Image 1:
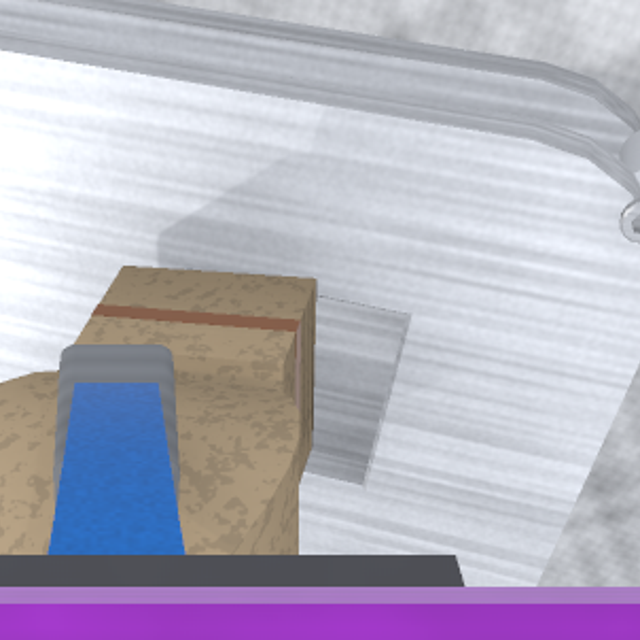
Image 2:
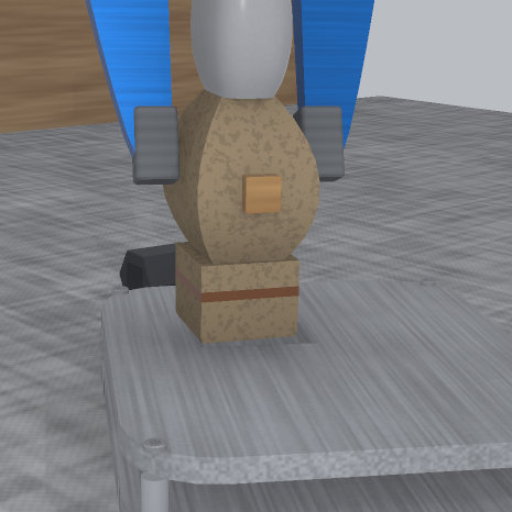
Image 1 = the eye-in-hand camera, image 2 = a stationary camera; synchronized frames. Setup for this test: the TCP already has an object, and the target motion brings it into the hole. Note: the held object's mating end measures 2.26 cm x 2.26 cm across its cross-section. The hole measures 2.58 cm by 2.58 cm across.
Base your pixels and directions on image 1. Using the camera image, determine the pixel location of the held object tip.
[223, 353]
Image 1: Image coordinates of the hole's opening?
[279, 386]
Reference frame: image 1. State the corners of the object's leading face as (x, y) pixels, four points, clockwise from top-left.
[130, 265], [313, 278], [310, 435], [147, 417]
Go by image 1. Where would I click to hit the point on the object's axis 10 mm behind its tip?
[201, 401]
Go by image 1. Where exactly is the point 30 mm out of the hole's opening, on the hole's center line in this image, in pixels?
[217, 545]
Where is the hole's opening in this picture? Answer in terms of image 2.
[250, 327]
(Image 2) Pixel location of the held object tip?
[234, 325]
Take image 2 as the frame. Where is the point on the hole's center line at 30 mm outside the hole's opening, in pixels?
[252, 205]
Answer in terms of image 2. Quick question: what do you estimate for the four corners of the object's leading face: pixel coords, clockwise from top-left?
[178, 315], [264, 309], [293, 336], [202, 343]
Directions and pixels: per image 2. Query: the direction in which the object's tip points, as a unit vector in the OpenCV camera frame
[-0.03, 0.97, 0.25]
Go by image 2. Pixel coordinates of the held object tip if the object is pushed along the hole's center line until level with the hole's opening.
[234, 337]
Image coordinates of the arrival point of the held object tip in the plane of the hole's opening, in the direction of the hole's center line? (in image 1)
[229, 340]
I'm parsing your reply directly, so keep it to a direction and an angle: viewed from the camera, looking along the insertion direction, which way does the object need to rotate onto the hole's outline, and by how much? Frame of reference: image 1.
clockwise 8°
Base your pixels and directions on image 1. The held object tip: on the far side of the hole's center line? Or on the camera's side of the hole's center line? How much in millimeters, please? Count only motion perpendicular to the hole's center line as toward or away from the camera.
3.2 mm to the camera's side
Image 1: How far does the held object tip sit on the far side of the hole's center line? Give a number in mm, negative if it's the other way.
-3.2
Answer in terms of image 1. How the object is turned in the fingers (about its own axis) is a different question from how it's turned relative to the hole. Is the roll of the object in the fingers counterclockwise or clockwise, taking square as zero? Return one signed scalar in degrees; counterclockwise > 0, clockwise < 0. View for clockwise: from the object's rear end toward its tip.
7
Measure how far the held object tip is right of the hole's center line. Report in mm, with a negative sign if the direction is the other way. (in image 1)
-7.9
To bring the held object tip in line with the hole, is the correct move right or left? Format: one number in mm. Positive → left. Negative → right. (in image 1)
-7.9
